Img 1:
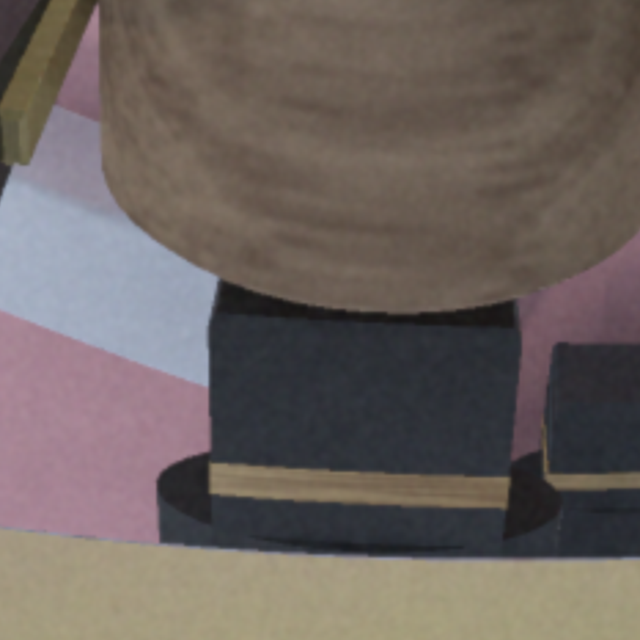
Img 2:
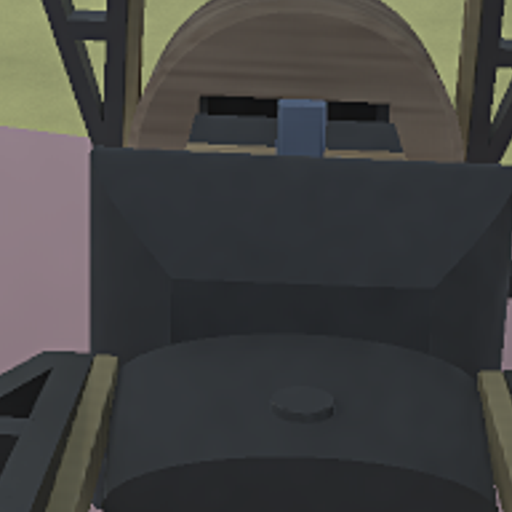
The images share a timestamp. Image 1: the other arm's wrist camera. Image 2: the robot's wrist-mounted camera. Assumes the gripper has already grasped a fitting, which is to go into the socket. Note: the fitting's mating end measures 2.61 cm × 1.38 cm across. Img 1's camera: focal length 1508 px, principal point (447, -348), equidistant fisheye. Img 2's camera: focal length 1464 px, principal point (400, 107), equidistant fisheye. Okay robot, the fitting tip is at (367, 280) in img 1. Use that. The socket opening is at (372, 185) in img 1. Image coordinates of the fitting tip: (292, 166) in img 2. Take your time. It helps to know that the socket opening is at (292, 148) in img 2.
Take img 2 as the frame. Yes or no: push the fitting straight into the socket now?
Yes. It's lined up and straight, so guide it straight in.
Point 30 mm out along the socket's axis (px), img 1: (359, 458)
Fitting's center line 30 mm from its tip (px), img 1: (357, 531)
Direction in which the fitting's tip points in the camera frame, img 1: [0.06, -0.99, -0.16]
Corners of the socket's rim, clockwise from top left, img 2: (199, 94), (390, 103), (383, 201), (196, 192)
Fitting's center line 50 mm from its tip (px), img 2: (295, 302)
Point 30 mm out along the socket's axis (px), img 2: (292, 212)
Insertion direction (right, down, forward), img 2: [-0.07, -0.23, 0.97]
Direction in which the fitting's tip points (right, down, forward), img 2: [-0.08, -0.23, 0.97]
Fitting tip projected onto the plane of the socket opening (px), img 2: (292, 148)
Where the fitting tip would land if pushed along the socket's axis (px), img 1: (372, 185)
